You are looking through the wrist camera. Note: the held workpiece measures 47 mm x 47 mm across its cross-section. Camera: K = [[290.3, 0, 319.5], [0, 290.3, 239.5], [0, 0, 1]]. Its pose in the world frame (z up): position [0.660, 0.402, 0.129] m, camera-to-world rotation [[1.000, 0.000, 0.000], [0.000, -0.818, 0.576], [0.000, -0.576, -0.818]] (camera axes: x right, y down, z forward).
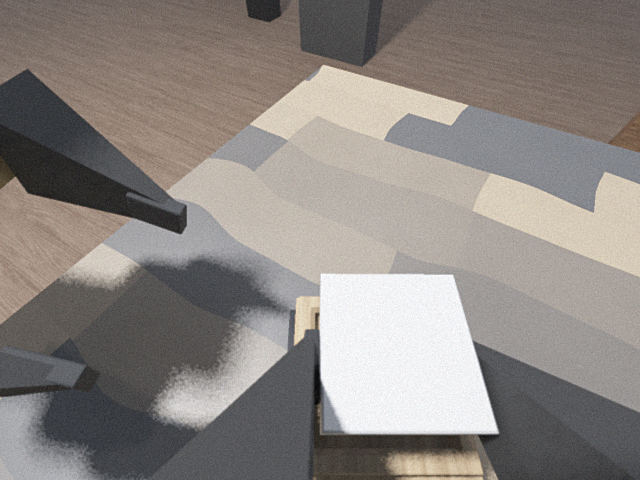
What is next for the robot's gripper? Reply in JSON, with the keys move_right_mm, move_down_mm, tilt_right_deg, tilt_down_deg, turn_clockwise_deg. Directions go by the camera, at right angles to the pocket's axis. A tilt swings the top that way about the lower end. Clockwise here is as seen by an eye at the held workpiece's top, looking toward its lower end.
{"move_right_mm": 0.0, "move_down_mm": 1.9, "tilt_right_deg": -1, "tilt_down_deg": -1, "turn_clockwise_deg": 0}
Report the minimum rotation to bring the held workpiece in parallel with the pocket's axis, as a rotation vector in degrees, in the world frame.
[-1, -1, 0]
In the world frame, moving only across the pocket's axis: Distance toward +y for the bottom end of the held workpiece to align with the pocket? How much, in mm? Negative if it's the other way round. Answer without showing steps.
-1.9
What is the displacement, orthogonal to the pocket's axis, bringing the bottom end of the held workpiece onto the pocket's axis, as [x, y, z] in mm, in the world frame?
[0.0, -1.9, 0.0]
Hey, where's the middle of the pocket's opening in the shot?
(377, 371)
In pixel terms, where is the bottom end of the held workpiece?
(378, 364)
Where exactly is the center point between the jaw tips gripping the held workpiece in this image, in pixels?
(380, 346)
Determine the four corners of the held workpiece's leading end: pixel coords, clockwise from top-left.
(321, 310), (423, 310), (448, 432), (321, 432)
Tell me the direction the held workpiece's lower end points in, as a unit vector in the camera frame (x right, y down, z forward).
[-0.01, 0.56, 0.83]
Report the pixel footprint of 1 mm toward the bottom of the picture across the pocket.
2.6
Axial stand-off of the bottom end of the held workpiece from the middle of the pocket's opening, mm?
Can't tell exactly when looking along the axis: probably 0 to 9 mm. A side view would help.
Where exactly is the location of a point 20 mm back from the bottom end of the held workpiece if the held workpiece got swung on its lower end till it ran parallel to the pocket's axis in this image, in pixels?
(387, 351)
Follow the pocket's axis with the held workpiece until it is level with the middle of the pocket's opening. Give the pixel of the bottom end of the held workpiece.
(376, 366)
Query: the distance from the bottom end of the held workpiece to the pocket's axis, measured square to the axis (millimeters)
1.9
